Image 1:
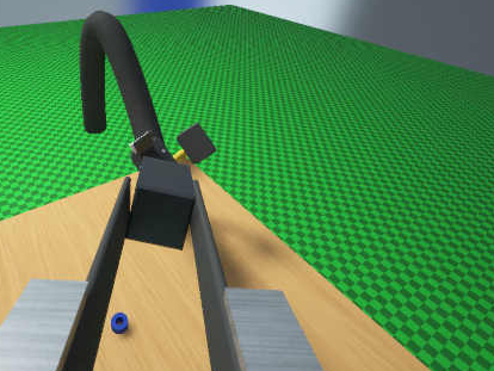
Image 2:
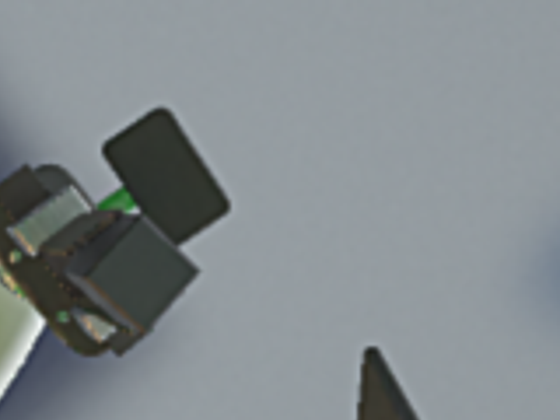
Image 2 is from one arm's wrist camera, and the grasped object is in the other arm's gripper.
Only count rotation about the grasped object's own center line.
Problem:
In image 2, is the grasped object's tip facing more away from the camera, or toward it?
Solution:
toward
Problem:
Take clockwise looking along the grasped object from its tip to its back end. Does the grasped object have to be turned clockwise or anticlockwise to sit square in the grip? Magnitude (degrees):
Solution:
10° clockwise
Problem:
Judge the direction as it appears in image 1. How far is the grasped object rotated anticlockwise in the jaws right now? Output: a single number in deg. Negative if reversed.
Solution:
-10
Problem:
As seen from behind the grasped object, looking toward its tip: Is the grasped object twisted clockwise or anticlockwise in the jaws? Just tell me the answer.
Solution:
clockwise
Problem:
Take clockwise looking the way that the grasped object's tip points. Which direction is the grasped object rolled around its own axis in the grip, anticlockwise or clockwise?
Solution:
clockwise
